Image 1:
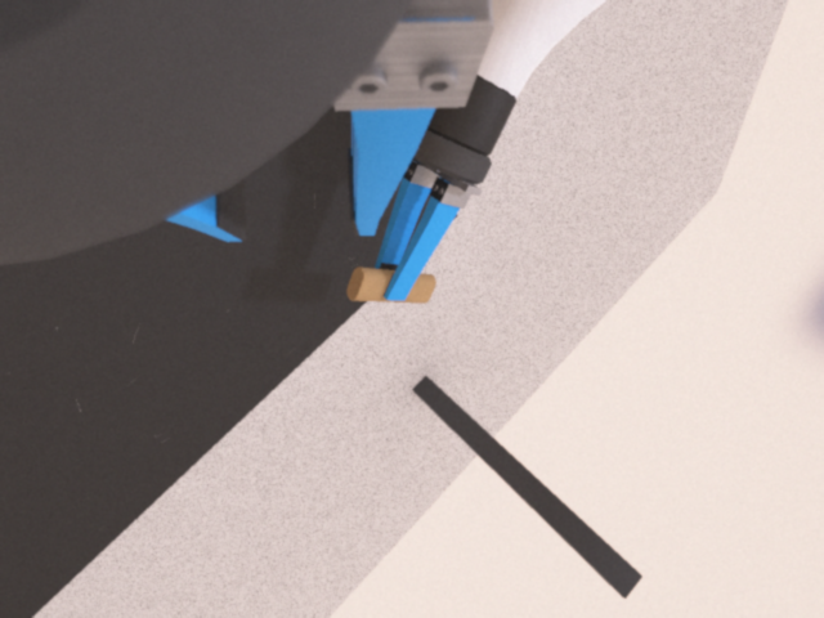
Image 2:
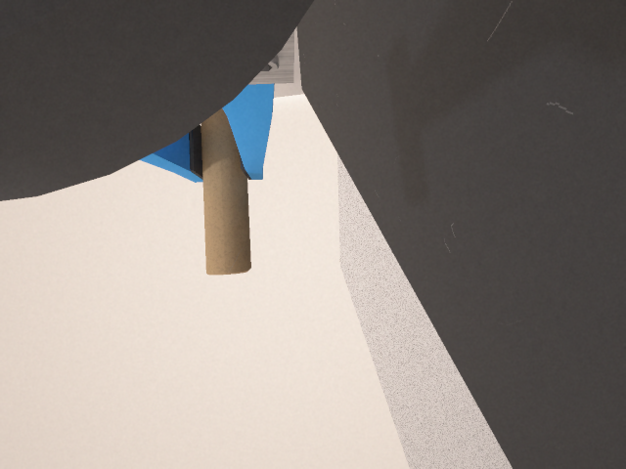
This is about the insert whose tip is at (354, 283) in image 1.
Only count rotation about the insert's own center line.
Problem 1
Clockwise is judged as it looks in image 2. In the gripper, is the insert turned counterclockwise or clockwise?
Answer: Clockwise
